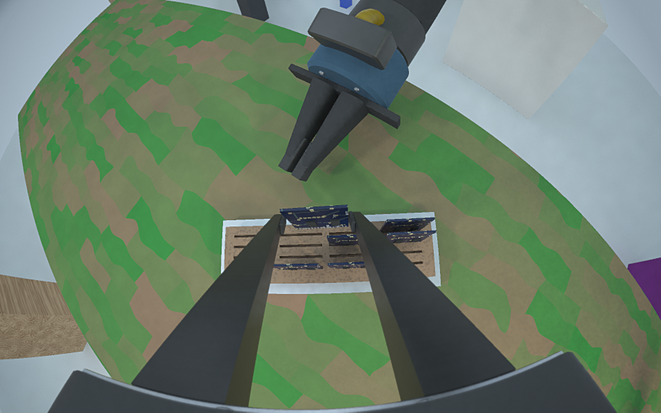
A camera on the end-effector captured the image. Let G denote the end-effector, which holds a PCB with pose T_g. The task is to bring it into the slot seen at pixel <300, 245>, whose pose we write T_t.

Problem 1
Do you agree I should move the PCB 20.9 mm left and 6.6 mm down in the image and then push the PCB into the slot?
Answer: Yes. It's already straight, so go ahead.
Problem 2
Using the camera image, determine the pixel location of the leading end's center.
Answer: [322, 227]
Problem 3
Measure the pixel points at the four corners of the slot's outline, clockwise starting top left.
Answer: [279, 244], [322, 243], [322, 246], [279, 247]
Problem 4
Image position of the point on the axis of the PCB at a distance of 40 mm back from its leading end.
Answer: [314, 210]
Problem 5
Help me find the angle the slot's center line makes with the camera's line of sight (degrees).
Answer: 11.9°
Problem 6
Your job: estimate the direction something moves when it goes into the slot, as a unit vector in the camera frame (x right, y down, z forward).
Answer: [0.07, 0.26, 0.96]
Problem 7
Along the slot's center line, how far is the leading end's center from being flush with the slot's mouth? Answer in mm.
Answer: Can't tell exactly from nearly end-on: about 29 to 52 mm. A side view would settle it.
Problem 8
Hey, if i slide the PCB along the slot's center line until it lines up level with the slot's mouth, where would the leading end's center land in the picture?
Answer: [326, 237]
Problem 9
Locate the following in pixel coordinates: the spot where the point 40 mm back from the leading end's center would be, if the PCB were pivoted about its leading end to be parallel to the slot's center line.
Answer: [316, 211]
